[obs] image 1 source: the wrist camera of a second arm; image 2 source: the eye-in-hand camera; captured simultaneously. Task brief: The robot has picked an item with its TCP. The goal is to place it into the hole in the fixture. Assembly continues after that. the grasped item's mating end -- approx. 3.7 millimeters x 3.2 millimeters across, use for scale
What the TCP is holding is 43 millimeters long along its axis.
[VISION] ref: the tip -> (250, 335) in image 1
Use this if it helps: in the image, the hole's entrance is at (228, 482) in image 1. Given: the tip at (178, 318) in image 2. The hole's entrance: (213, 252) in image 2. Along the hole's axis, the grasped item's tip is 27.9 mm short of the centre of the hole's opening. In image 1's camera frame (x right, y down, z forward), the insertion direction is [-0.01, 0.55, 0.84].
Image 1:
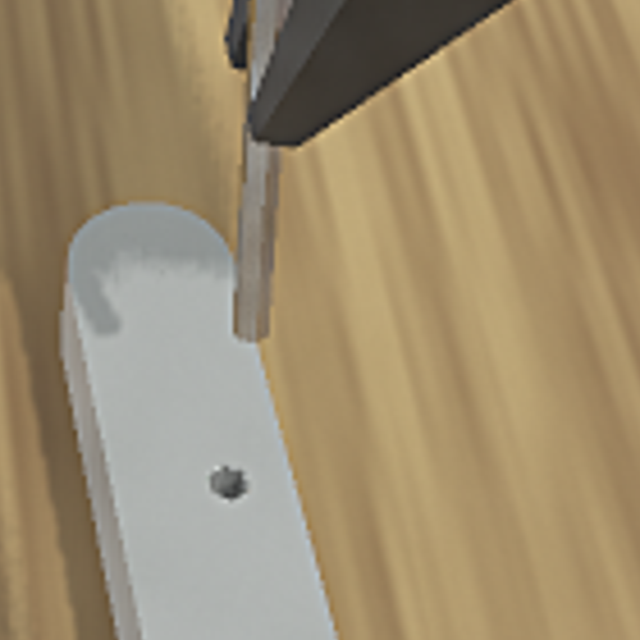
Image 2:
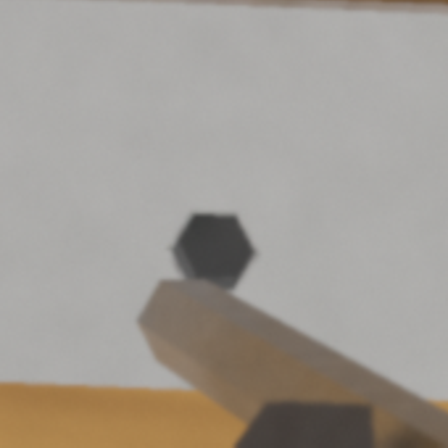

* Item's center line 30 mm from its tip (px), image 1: (268, 48)
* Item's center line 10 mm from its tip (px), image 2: (263, 371)
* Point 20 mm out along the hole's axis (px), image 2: (188, 321)
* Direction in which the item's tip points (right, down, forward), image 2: [-0.37, 0.03, 0.93]
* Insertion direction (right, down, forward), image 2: [0.00, 0.06, 1.00]

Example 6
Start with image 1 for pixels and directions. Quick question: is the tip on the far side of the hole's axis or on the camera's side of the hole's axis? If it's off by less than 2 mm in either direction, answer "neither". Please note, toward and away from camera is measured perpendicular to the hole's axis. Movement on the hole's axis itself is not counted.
neither

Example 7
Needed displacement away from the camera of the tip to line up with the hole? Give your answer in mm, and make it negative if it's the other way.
1
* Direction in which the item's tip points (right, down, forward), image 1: [0.04, 0.82, 0.58]

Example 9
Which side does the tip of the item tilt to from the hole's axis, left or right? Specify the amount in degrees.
Right, 8°

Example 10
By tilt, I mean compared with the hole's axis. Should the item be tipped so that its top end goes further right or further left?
right
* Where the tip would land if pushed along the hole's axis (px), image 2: (216, 223)

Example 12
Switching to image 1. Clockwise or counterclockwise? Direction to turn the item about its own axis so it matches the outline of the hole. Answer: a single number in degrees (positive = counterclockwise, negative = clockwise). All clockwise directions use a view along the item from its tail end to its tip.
0

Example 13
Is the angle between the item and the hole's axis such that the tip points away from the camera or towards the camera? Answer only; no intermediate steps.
Towards
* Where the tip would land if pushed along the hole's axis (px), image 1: (215, 482)

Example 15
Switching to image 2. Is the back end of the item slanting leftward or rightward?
It slants rightward.

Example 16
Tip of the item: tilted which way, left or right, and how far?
22° to the left
